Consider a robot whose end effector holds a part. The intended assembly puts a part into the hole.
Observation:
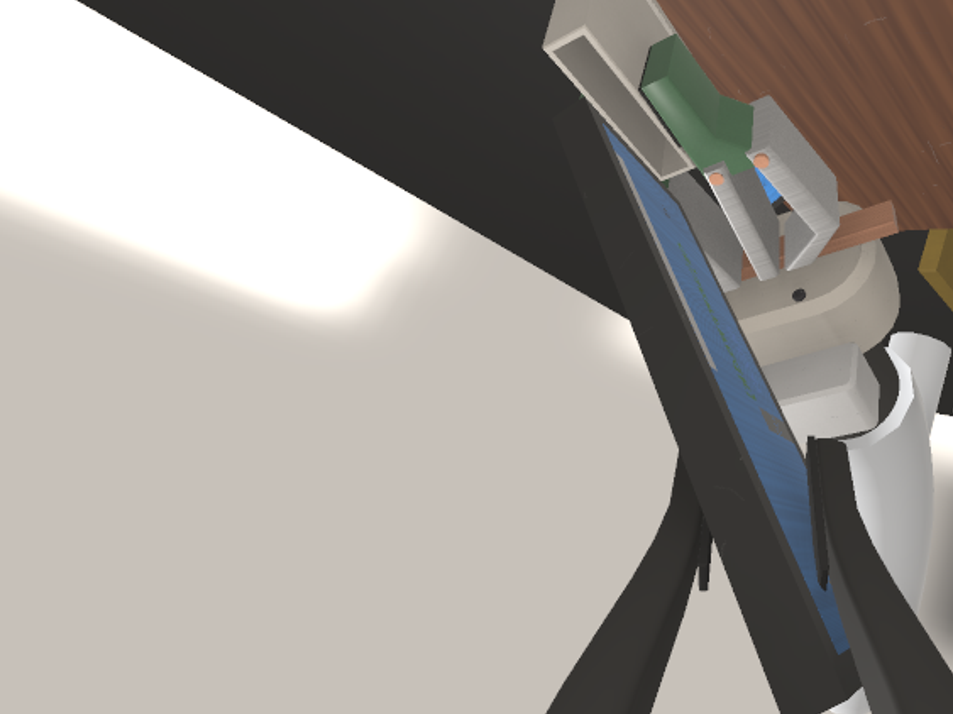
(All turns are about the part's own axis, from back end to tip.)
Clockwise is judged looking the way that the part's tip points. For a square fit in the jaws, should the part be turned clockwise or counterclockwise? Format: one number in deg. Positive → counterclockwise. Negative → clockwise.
-23.1
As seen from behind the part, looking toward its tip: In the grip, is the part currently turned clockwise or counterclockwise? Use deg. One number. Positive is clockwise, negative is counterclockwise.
-23.1
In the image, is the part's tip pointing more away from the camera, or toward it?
Away
